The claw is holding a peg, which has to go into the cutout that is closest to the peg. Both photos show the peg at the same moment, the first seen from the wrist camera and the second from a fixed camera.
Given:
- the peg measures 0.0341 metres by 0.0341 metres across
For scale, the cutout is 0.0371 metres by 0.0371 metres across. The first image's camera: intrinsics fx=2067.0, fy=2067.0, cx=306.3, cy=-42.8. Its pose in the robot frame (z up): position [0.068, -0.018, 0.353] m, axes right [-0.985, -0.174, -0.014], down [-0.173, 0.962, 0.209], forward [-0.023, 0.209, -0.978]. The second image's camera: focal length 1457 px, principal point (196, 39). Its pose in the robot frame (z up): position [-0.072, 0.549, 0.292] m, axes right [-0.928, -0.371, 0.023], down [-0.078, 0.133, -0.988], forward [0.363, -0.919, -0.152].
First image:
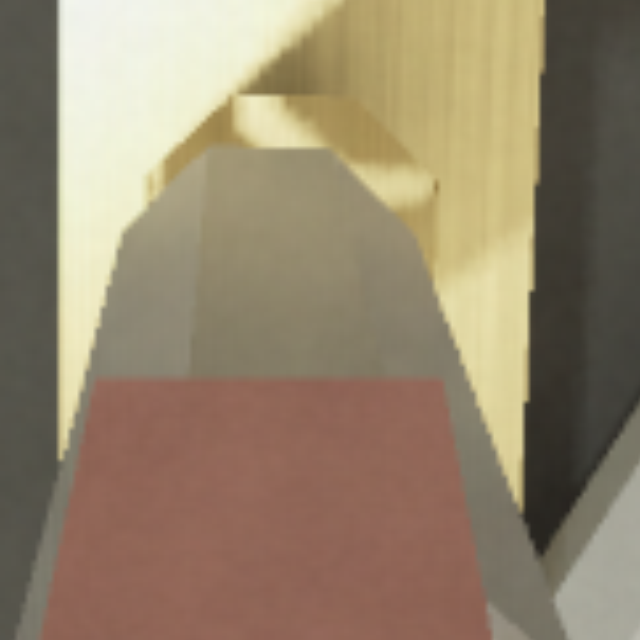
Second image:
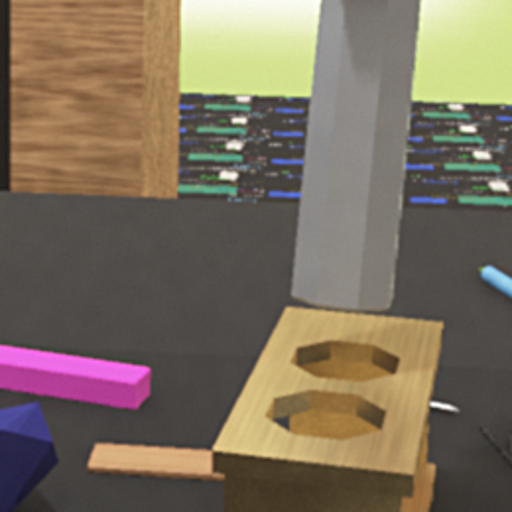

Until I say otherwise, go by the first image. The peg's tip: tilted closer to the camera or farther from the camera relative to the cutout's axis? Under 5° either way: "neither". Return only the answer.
Farther
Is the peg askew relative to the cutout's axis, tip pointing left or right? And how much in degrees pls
Left, 2°
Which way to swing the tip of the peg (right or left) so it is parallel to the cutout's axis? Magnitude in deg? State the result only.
Right, 2°
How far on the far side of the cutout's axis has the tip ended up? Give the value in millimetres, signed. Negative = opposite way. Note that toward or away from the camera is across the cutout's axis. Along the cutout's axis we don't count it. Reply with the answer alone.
-1.0
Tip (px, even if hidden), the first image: (267, 288)
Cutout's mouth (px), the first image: (290, 235)
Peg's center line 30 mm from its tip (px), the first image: (271, 360)
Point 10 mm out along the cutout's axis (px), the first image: (288, 263)
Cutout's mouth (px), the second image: (345, 360)
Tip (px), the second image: (341, 300)
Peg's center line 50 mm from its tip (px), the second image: (355, 159)
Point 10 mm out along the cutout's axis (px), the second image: (346, 333)
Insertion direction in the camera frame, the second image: [-0.02, 0.99, 0.15]
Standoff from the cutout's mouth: 21.5 mm
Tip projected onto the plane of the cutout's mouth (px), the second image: (339, 358)
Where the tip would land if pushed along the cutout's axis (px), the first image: (272, 227)
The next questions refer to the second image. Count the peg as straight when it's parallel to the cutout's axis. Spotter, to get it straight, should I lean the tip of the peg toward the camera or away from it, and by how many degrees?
Away from the camera, 7°
